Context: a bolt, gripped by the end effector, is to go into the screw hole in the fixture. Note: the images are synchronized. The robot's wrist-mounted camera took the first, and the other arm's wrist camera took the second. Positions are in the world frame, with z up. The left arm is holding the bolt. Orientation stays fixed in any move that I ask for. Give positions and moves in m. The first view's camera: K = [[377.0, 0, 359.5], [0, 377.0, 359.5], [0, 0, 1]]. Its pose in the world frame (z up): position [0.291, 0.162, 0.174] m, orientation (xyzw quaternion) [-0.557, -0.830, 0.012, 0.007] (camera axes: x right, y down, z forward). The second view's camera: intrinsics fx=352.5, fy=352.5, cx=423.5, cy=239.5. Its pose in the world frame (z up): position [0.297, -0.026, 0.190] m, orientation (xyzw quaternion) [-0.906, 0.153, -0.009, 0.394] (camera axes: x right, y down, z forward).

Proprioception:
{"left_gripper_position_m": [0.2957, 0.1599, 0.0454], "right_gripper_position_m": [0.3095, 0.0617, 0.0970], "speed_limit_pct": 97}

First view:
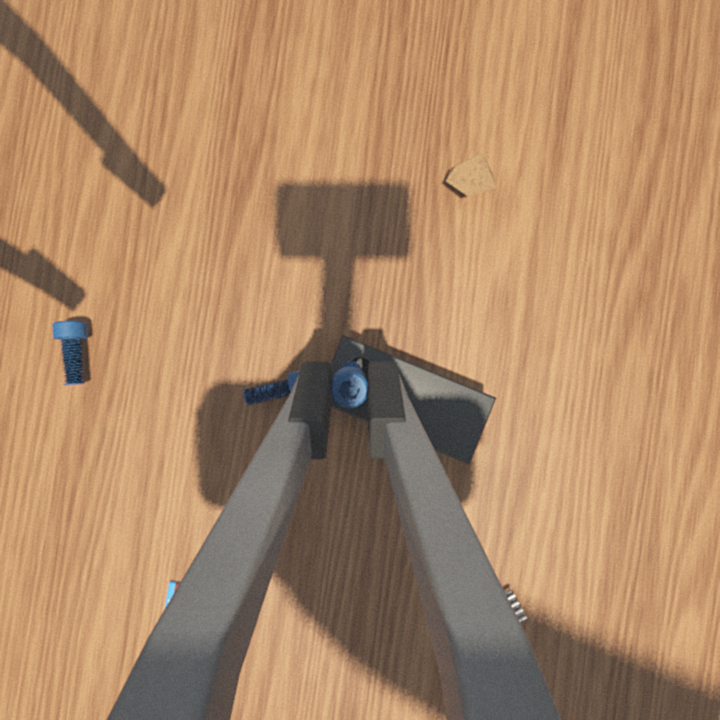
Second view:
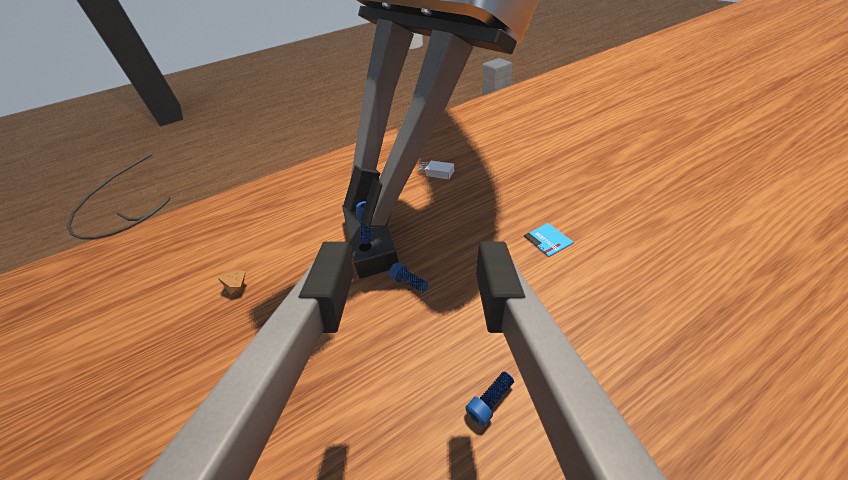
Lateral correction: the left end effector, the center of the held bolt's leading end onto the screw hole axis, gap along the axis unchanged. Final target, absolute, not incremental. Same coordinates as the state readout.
[0.2937, 0.1627, 0.0454]

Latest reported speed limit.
97%

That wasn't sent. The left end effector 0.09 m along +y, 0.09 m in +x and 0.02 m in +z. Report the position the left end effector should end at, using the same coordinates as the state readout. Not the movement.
[0.3857, 0.2499, 0.0654]
